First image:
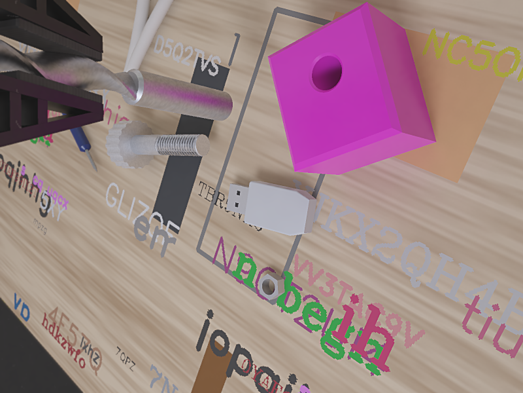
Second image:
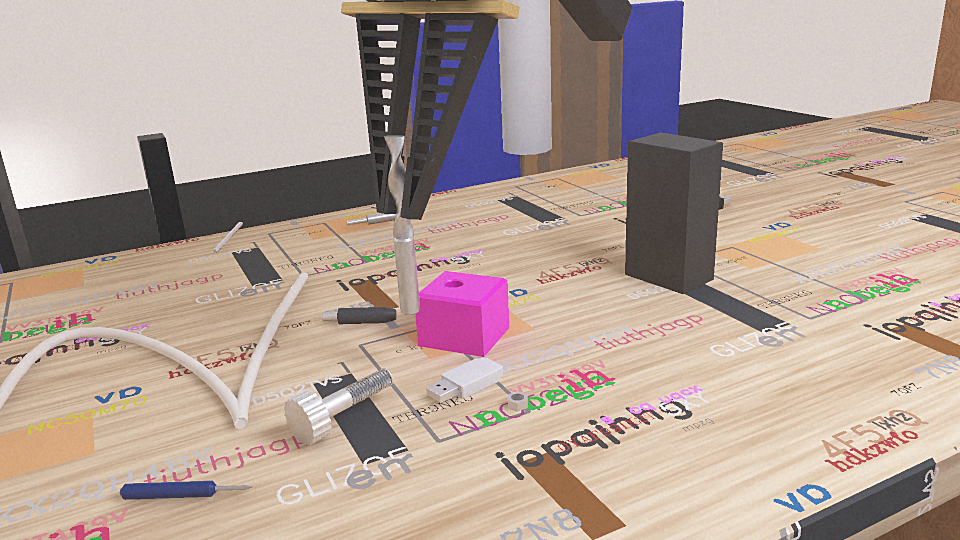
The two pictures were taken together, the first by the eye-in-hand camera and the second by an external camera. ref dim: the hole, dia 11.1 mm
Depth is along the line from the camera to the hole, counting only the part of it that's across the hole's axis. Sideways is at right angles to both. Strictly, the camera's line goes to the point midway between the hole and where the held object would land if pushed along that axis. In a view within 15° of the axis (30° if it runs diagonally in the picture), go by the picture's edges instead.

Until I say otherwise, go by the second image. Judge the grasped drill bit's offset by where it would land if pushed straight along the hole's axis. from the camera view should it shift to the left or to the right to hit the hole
to the right

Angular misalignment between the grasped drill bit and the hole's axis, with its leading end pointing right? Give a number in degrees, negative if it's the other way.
0

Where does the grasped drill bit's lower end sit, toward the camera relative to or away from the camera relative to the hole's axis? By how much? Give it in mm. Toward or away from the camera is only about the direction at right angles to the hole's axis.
Toward, 35.2 mm

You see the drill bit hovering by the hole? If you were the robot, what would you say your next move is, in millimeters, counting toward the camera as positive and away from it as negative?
-35.2 mm
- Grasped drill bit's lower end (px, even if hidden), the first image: [223, 106]
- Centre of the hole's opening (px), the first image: [325, 72]
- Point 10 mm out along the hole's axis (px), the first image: [309, 66]
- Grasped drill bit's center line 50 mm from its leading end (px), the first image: [110, 82]
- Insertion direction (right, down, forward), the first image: [0.60, -0.01, 0.80]
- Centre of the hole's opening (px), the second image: [453, 283]
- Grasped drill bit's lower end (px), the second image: [410, 311]
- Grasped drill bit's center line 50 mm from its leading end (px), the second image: [402, 224]
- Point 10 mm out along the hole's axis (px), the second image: [452, 267]
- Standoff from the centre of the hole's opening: 0.1 mm
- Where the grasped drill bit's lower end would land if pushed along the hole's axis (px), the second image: [410, 312]
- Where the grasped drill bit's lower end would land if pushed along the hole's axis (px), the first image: [223, 106]
